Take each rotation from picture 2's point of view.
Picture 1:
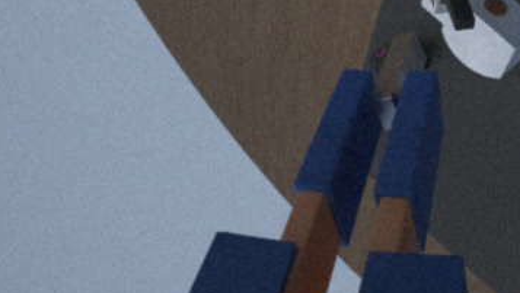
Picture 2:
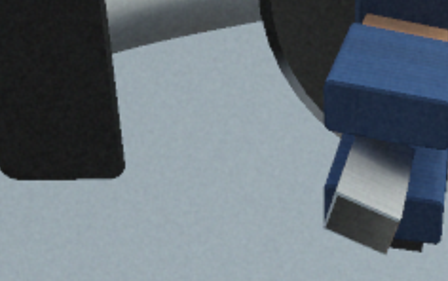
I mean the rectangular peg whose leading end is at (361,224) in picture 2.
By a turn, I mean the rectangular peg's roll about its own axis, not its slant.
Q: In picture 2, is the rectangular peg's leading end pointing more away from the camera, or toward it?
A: Toward
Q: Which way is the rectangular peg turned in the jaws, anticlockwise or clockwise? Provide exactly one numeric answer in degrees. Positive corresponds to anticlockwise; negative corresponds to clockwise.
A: -17
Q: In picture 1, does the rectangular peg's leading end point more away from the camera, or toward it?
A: Away
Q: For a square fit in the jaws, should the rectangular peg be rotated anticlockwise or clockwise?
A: Anticlockwise
